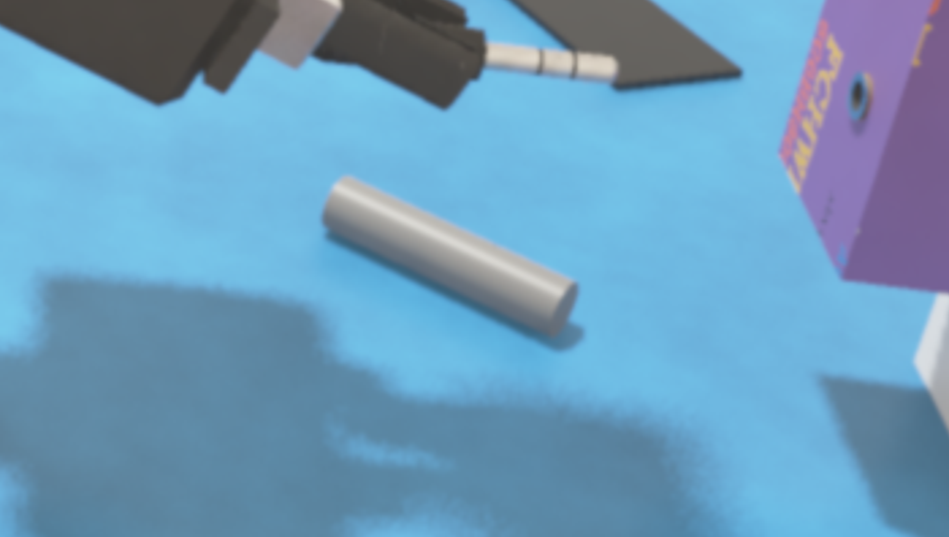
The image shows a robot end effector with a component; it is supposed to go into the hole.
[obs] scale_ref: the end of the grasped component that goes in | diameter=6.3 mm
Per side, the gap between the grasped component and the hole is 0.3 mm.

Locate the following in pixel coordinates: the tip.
(614, 71)
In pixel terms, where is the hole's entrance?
(857, 95)
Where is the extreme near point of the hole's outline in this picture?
(863, 96)
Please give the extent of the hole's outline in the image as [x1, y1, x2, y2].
[851, 80, 863, 111]
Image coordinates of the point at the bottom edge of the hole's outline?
(855, 111)
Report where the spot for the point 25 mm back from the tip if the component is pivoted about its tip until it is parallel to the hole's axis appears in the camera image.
(502, 58)
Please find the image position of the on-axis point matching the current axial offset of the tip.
(612, 65)
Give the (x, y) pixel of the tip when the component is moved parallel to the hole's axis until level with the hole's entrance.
(859, 101)
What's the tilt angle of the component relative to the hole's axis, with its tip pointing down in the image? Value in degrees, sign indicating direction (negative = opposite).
0
